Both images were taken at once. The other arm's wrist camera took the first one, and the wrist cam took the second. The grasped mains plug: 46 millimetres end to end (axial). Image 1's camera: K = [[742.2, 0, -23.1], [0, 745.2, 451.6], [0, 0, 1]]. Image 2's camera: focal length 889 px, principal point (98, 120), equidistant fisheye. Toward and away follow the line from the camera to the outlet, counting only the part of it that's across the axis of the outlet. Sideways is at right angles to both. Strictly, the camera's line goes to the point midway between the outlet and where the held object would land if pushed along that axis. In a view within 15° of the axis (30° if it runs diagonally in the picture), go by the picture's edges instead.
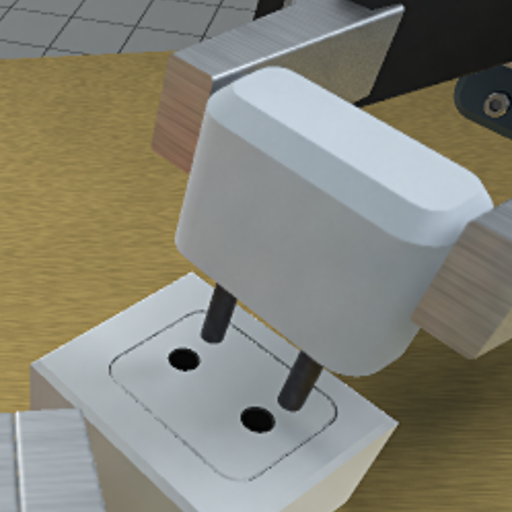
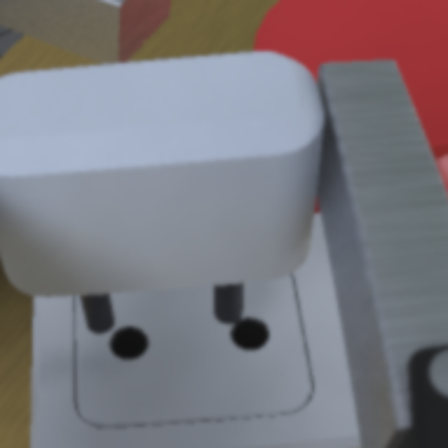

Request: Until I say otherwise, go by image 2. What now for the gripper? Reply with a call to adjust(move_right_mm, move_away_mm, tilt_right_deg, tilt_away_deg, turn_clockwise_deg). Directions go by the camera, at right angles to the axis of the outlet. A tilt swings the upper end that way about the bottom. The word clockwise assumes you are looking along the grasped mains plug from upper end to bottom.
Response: adjust(3.8, 1.2, 2, 0, -1)

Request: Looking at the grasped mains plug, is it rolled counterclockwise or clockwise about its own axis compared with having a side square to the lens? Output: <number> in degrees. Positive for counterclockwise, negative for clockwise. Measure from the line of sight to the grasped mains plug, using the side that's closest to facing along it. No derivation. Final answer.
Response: -2

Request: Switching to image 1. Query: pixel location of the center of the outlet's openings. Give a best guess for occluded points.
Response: (219, 388)

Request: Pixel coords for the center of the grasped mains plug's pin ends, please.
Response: (249, 369)

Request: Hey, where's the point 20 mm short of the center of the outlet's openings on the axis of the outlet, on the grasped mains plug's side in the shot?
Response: (245, 310)

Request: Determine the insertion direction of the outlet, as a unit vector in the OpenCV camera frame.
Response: [0.05, 0.59, 0.81]

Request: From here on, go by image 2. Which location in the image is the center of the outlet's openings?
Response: (189, 338)

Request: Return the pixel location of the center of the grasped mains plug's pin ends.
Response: (164, 318)

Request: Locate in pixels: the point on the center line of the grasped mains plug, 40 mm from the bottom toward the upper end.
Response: (144, 133)

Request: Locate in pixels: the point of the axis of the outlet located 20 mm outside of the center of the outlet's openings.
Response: (190, 265)

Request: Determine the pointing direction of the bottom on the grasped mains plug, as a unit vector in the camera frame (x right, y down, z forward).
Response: [0.12, 0.70, 0.71]

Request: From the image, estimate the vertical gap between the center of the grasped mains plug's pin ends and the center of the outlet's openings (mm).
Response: 8.1 mm

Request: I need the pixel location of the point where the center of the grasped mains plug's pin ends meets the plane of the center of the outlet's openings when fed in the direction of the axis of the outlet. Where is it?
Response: (165, 346)

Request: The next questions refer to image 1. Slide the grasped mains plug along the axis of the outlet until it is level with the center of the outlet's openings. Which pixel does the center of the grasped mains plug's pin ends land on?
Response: (238, 398)

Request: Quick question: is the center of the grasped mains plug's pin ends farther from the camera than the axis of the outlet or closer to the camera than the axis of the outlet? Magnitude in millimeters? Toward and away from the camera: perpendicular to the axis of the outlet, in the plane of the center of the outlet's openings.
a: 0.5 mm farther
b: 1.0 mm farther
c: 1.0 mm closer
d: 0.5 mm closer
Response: c

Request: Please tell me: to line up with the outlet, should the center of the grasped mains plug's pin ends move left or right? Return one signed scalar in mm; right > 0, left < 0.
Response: -3.8

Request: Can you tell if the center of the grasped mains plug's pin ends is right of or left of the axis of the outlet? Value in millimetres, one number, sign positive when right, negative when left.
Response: +3.8
